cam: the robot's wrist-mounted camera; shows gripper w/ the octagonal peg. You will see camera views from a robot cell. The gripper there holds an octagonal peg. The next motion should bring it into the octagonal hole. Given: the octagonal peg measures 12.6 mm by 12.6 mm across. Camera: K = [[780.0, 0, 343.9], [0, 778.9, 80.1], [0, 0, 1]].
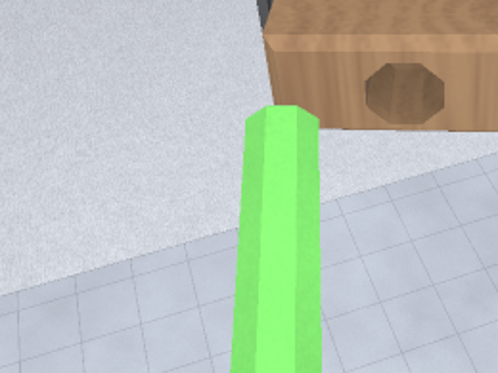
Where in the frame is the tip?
(282, 125)
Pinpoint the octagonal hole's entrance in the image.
(404, 94)
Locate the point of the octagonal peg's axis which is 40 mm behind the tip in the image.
(277, 351)
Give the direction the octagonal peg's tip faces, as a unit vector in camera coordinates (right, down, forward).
[-0.03, -0.77, 0.63]
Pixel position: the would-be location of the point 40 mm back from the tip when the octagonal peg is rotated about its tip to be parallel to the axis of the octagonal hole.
(231, 319)
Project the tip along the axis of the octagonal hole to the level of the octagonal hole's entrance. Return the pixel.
(292, 87)
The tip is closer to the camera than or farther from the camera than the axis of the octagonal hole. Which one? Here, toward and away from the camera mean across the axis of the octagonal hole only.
farther
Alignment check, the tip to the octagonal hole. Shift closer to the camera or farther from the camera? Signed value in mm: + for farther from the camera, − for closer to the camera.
-3
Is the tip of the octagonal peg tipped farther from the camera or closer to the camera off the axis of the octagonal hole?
closer
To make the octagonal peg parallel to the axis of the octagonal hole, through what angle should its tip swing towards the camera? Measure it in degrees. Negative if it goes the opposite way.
-12
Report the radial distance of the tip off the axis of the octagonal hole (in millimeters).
21 mm
